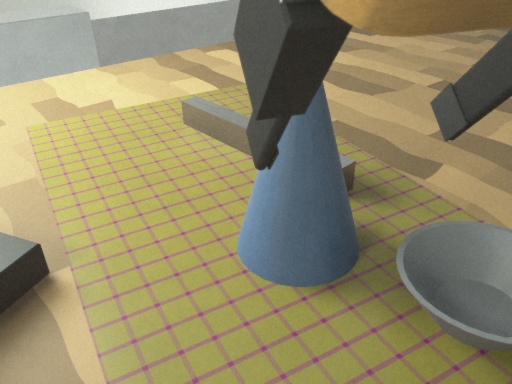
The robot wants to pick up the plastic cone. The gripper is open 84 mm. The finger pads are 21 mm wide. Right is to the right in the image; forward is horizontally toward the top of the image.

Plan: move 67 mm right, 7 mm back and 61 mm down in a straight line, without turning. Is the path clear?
Yes
